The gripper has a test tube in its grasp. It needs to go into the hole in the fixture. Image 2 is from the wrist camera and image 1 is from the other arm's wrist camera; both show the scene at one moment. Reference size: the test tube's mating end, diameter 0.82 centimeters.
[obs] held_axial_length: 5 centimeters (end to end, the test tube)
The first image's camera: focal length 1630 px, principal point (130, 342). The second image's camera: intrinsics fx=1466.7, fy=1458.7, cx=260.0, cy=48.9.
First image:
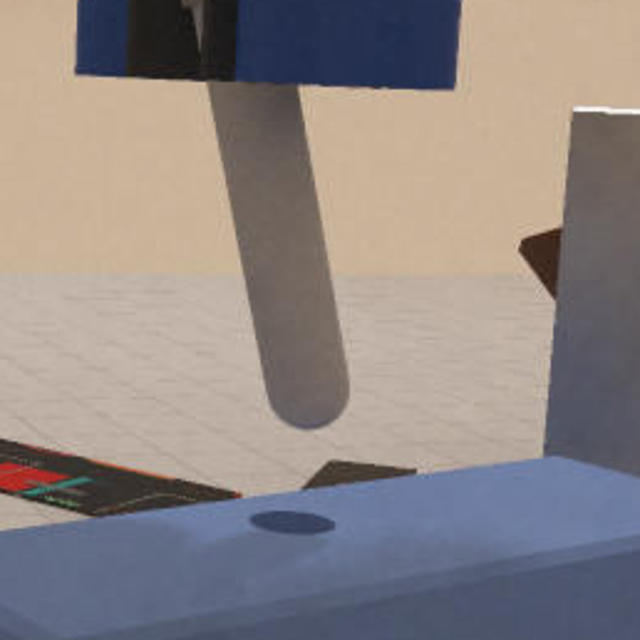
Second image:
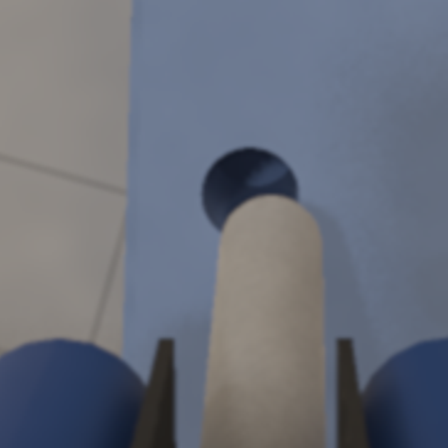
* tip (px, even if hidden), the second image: (272, 220)
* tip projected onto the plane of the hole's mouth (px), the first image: (308, 526)
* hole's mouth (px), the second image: (250, 195)
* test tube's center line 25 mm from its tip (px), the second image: (264, 419)
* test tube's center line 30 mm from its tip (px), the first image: (260, 130)
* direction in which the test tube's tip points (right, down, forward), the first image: [0.20, 0.93, 0.31]
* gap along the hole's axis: 10.2 mm

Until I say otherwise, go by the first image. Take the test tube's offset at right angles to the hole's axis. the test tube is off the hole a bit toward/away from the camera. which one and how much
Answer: toward, 1.2 mm
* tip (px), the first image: (315, 425)
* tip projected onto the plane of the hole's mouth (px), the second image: (272, 191)

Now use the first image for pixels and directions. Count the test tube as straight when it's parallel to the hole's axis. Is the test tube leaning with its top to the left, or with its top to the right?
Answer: Top to the left

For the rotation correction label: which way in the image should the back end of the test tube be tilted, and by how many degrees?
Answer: Right, 13.0°
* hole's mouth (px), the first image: (292, 522)
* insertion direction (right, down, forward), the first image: [-0.04, 0.99, 0.15]
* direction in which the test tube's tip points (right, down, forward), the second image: [0.03, -0.42, 0.91]

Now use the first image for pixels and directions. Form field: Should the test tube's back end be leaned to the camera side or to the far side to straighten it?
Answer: The back end should be leaned 11.3° to the far side.

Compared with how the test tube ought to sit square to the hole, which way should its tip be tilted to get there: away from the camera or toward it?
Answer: Toward it

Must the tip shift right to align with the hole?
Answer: no

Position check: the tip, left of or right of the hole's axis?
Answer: right
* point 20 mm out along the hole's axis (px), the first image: (304, 325)

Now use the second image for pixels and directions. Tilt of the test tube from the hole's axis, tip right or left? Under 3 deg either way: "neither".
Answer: neither

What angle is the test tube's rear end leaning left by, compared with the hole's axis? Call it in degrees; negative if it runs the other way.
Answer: 0.9
